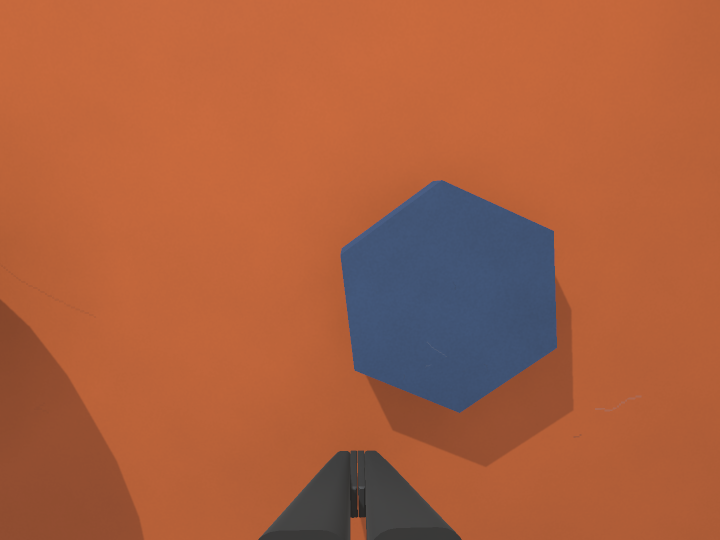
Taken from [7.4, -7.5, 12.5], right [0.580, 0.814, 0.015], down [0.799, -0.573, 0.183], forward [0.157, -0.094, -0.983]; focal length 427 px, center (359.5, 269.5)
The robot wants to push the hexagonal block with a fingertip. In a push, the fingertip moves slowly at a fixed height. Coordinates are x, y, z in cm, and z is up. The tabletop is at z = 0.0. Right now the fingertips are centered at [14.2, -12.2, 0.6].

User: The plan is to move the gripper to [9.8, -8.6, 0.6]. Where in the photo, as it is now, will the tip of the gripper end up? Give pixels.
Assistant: [371, 286]

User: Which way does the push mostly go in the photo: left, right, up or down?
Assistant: up

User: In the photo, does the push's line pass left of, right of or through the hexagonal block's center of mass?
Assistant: Left of it

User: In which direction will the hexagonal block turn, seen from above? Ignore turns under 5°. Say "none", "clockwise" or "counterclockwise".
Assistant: clockwise
